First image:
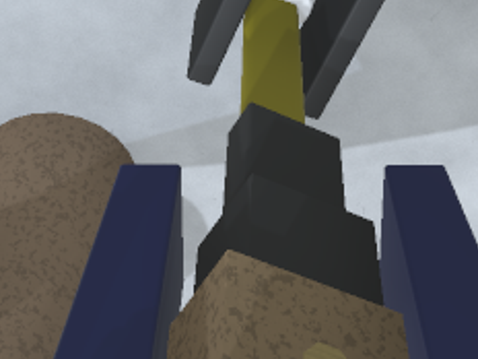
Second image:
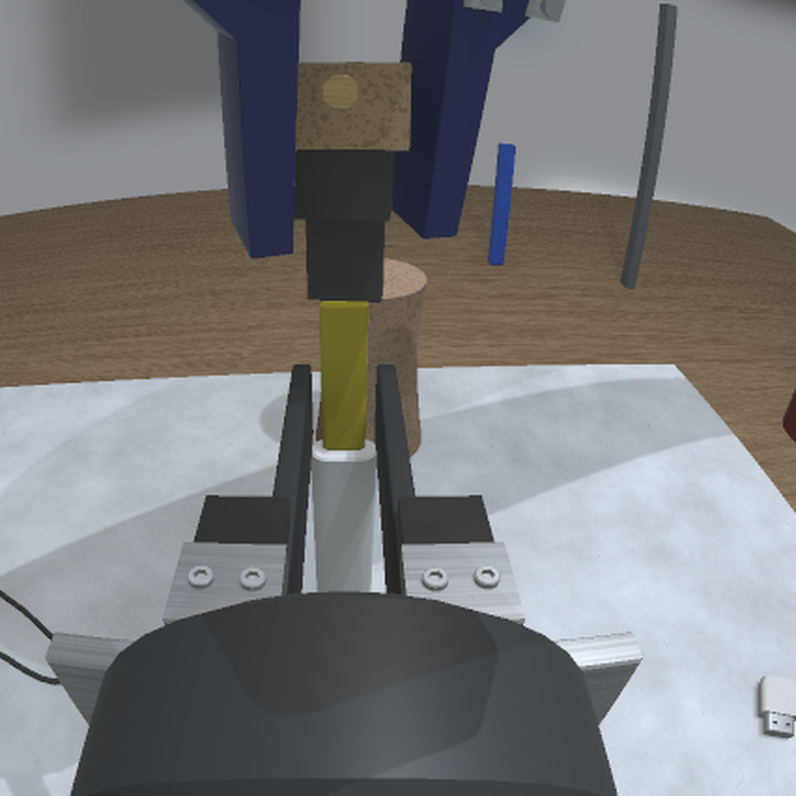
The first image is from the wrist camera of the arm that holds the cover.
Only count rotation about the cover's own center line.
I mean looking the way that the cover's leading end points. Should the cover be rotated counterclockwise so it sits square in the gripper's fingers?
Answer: yes

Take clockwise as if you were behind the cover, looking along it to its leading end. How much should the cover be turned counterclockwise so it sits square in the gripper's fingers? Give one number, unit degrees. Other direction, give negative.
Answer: 27.8
